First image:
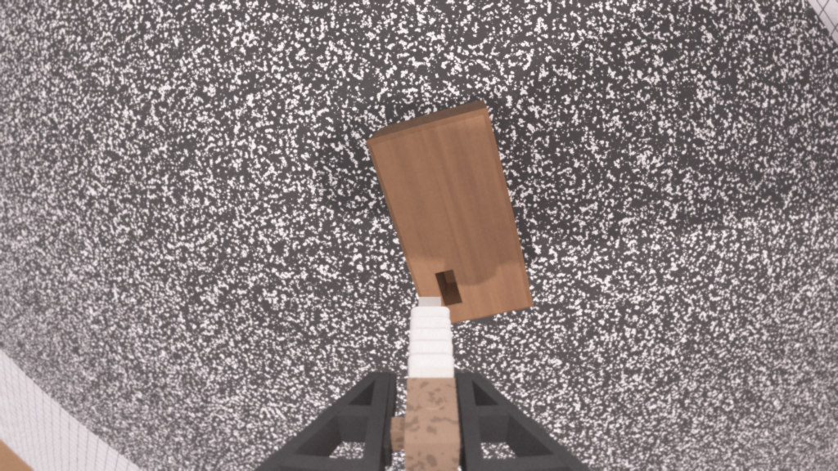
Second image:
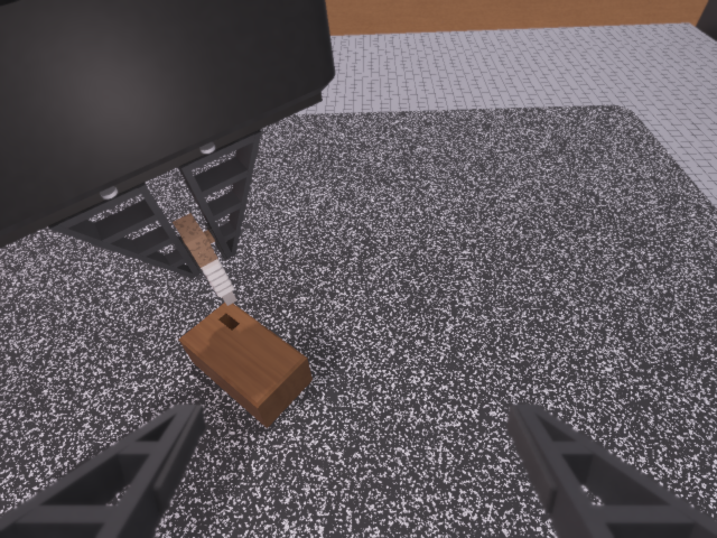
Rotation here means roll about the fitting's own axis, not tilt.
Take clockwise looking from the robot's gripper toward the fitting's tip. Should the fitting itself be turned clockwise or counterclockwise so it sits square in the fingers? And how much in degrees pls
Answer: 0 degrees
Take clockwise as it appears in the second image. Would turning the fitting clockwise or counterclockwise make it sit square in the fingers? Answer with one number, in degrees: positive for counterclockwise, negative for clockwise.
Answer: 0
